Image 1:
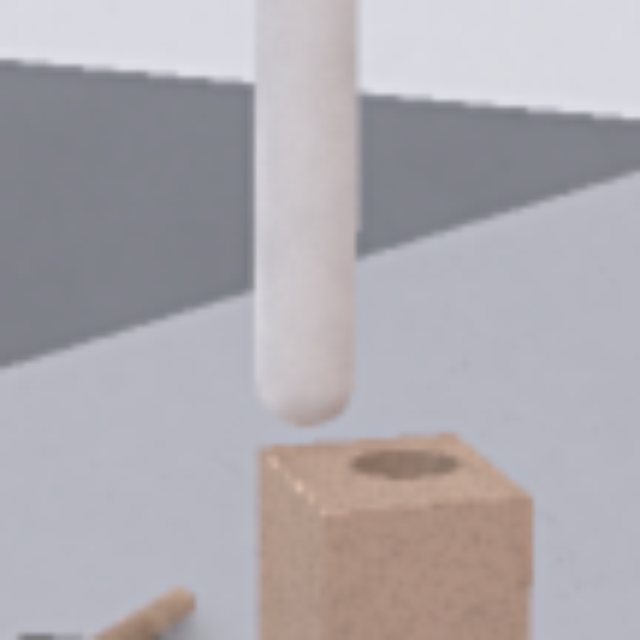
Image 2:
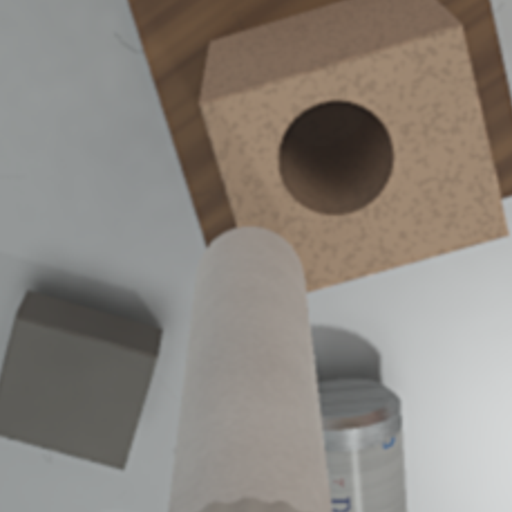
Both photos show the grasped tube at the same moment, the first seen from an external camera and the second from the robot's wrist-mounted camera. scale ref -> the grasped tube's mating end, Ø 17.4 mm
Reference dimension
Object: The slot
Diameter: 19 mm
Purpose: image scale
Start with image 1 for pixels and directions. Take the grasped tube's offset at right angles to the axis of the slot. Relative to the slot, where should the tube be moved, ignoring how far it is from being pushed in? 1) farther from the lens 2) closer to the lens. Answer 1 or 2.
2

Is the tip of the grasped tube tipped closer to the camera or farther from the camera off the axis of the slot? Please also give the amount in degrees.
0 deg
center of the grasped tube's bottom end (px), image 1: (306,424)
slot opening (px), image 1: (403,464)
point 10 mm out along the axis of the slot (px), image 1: (404,407)
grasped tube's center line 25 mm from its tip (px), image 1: (306,283)
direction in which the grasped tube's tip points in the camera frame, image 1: [0.04, 0.96, 0.29]
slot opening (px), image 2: (335,158)
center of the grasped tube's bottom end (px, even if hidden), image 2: (249,265)
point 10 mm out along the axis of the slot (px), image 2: (339,173)
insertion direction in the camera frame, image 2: [0.00, -0.40, 0.92]
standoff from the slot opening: 3.5 mm
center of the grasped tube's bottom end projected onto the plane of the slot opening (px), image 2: (249,259)
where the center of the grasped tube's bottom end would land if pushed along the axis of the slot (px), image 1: (306,443)

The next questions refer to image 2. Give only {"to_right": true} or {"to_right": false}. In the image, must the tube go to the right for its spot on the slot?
{"to_right": true}

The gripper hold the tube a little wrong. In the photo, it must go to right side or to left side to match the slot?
Right side
